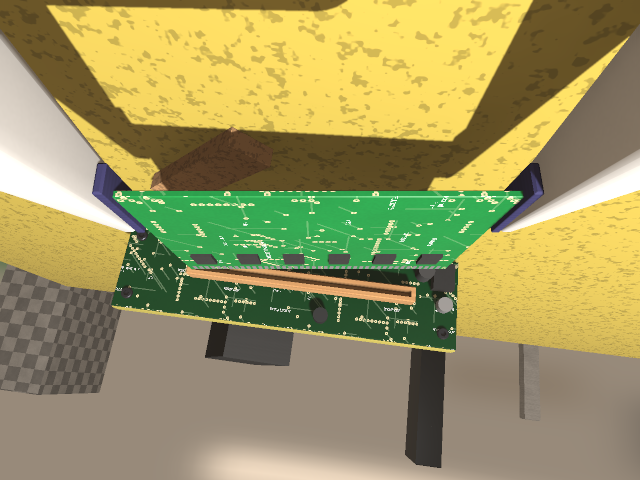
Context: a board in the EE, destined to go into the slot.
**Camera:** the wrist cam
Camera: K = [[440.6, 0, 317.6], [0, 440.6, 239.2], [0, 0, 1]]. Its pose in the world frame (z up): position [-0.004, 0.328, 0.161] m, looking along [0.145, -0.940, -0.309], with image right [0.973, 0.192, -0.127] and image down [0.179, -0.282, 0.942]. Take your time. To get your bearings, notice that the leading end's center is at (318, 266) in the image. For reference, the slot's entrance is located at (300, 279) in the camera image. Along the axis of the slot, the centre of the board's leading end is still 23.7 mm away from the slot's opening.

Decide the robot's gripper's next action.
Turn the board 7° clockwise, as seen from its back end. Shift the board 6.9 mm to the left and 0.9 mm toward the top of the picture. Then slide it straight in.

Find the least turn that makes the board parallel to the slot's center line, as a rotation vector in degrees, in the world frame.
[0, 0, 0]

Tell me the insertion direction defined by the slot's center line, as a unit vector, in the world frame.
[0.19, -0.98, 0.00]

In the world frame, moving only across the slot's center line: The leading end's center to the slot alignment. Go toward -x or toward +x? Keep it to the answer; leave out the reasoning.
-x

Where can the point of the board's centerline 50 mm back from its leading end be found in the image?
(318, 213)

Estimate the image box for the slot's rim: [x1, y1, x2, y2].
[193, 263, 408, 296]

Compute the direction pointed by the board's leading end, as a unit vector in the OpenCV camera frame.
[0.00, 0.31, 0.95]

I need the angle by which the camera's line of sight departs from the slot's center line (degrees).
13°

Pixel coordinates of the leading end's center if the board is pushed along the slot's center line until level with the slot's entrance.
(317, 282)

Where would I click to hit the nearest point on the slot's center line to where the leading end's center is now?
(297, 264)

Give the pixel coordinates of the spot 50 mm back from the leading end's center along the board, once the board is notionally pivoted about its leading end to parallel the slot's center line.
(318, 213)
